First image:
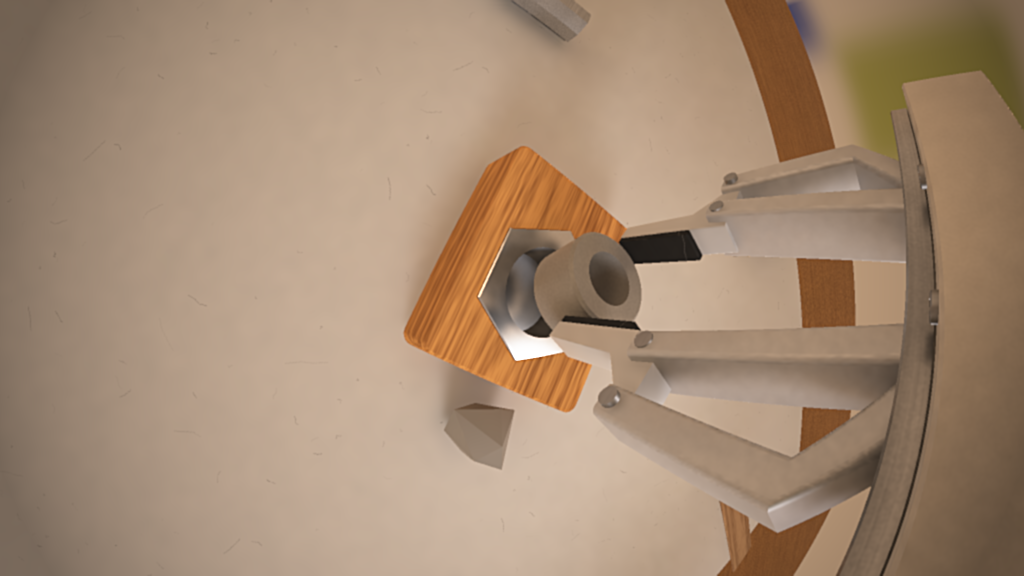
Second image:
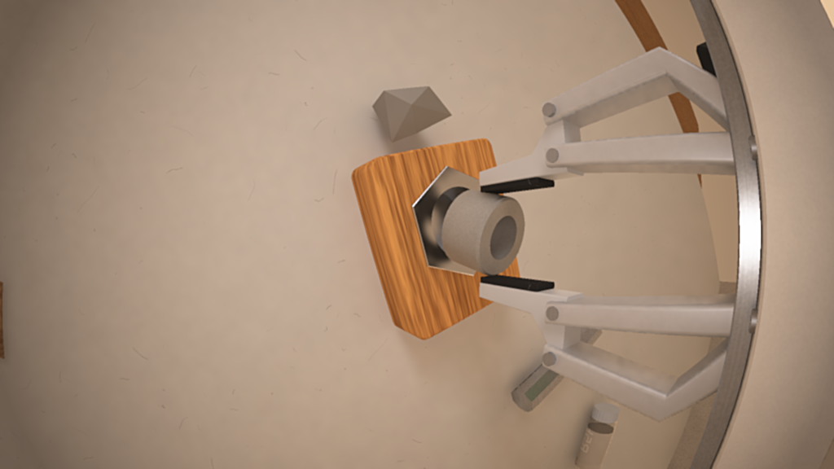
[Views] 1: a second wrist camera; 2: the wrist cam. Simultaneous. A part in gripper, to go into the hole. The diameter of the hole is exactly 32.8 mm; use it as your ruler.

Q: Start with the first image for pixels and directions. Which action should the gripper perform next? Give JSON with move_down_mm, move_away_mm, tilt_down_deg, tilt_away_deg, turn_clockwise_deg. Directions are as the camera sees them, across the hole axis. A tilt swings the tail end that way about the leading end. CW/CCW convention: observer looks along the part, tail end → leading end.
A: {"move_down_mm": -0.8, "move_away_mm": -4.4, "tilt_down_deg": 18, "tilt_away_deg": -2, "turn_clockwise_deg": 0}
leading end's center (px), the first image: (571, 295)
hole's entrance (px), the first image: (545, 292)
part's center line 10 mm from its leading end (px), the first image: (591, 286)
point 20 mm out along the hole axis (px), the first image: (581, 293)
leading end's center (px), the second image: (468, 226)
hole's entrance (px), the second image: (461, 222)
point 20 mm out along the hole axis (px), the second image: (491, 220)
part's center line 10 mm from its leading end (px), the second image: (486, 232)
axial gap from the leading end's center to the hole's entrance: 9.8 mm
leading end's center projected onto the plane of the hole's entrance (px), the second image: (454, 227)
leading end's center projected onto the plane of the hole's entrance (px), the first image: (555, 295)

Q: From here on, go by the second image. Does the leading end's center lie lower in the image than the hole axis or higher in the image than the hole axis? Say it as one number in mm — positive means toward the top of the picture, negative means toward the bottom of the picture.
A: -2.2

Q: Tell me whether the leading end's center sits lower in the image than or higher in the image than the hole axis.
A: lower

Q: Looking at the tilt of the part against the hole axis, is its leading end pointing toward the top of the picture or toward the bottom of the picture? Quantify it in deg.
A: 15° up
